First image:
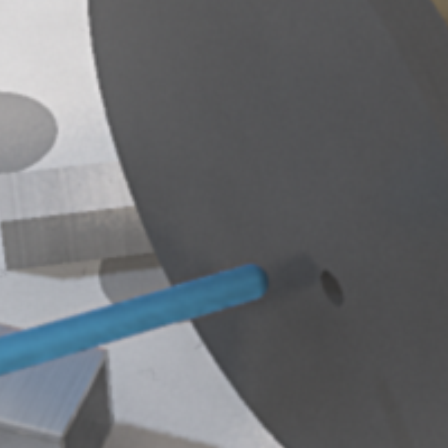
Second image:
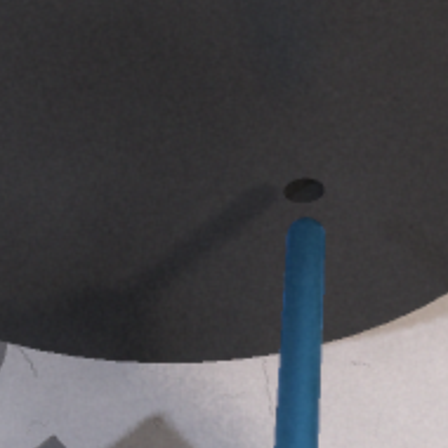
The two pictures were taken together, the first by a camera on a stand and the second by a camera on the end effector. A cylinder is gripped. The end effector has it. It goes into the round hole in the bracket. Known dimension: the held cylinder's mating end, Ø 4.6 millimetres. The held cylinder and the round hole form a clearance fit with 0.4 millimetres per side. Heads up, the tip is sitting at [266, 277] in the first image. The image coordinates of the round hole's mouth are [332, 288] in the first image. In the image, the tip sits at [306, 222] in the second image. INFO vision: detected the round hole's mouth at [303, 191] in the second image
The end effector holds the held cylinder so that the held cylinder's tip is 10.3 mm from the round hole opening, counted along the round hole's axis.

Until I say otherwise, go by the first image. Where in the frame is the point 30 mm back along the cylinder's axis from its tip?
[48, 341]
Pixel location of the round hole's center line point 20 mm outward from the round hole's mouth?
[206, 349]
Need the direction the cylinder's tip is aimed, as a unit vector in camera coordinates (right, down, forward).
[0.85, -0.24, 0.47]
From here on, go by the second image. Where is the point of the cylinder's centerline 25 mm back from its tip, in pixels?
[298, 400]
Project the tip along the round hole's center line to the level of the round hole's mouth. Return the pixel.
[301, 154]
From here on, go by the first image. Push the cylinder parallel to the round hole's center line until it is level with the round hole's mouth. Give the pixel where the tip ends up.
[331, 246]
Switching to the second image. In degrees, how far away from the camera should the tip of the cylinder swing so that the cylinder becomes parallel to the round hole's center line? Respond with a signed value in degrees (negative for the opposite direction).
-6
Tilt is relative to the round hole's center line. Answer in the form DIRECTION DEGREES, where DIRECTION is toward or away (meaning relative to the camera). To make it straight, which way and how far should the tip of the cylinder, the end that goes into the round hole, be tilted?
toward 6
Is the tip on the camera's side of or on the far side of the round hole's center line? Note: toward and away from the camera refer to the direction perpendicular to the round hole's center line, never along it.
camera's side
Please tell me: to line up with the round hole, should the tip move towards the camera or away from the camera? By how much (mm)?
away, 7.5 mm
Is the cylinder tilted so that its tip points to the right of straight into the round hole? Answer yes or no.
yes
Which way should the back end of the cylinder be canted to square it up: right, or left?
It should be canted right.
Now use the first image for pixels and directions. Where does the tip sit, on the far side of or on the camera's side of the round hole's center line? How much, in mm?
camera's side, 5.5 mm
